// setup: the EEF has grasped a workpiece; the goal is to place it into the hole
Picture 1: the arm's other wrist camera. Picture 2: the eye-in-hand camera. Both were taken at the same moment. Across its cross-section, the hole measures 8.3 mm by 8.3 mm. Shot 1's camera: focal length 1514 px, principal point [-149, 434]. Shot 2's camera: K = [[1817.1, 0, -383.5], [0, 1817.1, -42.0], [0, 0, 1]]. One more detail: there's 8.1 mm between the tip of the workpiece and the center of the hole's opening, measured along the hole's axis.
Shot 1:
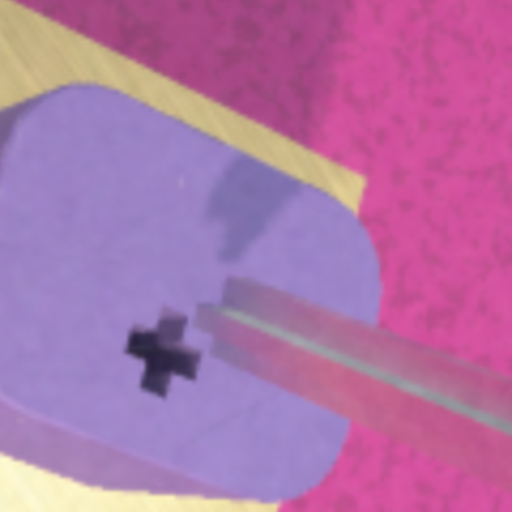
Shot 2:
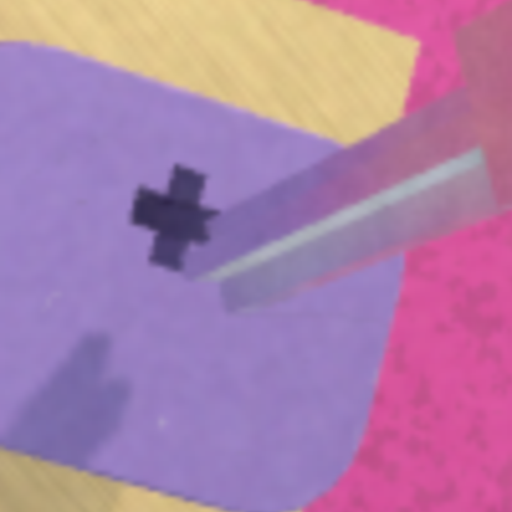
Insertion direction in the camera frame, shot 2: [-0.23, 0.05, 0.97]
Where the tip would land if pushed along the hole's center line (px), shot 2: [170, 255]
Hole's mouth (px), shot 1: [164, 352]
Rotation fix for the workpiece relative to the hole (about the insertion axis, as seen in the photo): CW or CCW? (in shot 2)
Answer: CW
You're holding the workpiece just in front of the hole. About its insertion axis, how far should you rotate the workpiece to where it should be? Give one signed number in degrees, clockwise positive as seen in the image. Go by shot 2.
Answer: +18.4°
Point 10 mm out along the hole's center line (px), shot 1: [230, 347]
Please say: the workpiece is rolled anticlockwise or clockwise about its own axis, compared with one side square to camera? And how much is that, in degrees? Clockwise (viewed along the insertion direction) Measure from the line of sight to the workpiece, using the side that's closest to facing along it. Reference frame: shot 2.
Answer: 19.1° clockwise
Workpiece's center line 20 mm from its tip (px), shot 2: [364, 203]
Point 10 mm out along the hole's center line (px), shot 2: [248, 230]
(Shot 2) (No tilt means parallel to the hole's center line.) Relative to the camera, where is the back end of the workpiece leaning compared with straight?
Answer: Toward the camera
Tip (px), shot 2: [226, 267]
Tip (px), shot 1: [224, 314]
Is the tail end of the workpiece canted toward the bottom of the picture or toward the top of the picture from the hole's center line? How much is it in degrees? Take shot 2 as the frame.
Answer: 17.7° up
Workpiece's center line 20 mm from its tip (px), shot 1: [387, 383]
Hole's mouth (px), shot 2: [177, 218]
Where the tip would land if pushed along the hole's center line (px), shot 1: [171, 320]
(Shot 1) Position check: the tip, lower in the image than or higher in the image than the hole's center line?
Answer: Higher
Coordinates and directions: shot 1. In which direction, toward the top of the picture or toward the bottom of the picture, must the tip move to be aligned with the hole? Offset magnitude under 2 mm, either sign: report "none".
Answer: Down
